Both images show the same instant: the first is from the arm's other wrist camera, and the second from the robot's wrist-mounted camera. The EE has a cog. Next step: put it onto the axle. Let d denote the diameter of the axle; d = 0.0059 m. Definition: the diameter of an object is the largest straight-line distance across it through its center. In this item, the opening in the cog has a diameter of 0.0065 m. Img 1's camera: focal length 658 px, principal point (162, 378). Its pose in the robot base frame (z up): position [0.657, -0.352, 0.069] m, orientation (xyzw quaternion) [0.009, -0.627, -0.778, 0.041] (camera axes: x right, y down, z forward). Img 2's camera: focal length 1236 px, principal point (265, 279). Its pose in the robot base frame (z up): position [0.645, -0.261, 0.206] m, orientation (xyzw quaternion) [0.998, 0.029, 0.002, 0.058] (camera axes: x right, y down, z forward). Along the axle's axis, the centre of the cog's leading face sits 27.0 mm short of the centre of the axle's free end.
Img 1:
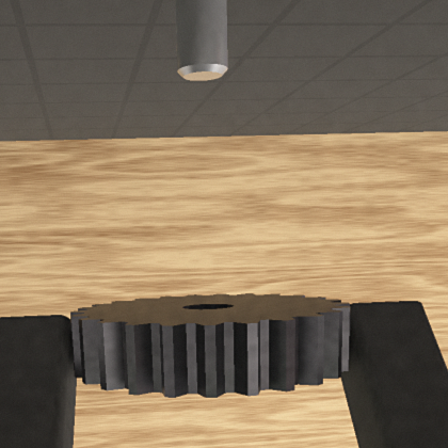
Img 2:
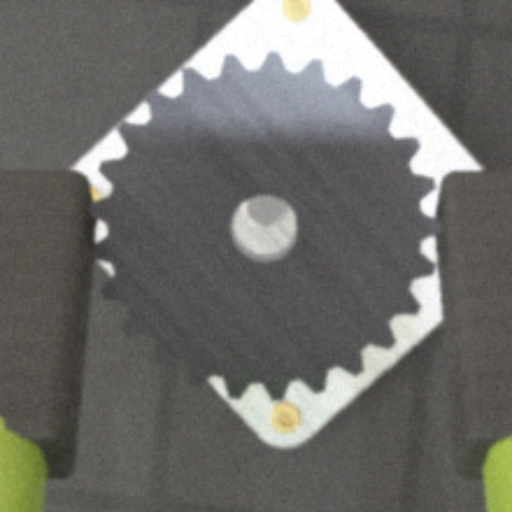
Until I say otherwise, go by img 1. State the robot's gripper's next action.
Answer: It's lined up and straight, so push it straight on.
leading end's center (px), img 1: (208, 306)
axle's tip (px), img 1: (202, 76)
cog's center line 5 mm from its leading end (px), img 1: (208, 345)
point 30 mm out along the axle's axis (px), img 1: (208, 330)
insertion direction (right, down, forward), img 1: [-0.04, -0.98, -0.21]
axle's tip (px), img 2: (264, 207)
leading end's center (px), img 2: (264, 223)
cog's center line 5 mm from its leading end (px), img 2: (264, 226)
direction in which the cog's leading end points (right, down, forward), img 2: [0.00, -0.12, 0.99]
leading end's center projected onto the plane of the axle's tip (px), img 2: (264, 208)
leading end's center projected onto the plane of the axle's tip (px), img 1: (202, 76)
